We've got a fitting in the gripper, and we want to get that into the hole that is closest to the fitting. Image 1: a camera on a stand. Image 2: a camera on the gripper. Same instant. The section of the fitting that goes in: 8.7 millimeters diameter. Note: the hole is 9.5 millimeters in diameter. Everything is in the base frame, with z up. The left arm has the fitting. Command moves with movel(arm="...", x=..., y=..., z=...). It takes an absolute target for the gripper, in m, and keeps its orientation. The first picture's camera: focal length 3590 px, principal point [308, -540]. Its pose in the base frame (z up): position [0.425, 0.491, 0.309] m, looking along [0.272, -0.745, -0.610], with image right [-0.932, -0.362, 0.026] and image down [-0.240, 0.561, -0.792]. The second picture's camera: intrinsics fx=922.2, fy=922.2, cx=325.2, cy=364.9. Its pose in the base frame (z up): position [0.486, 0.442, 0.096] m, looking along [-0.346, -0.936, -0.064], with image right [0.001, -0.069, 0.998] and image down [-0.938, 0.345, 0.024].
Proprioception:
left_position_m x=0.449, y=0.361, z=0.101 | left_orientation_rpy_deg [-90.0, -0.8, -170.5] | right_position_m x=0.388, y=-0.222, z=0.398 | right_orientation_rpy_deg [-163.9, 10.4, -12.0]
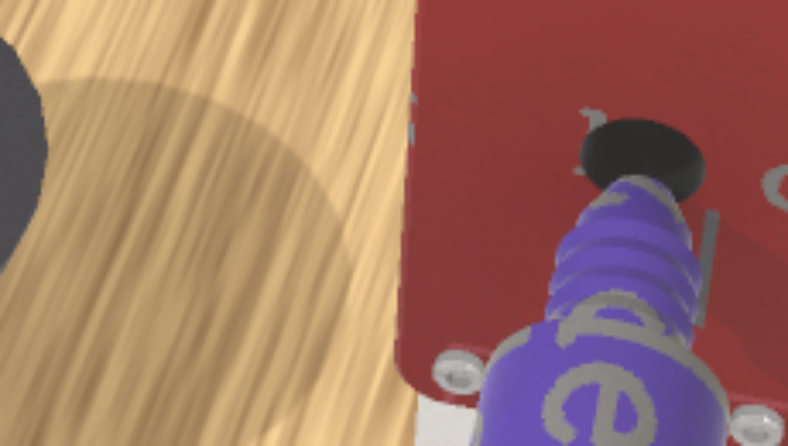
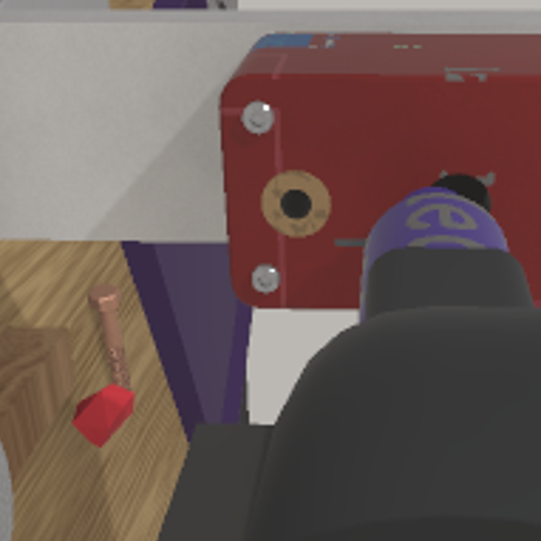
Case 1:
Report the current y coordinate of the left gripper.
0.361 m
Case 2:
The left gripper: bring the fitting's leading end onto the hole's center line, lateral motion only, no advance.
movel(arm="left", x=0.449, y=0.361, z=0.105)
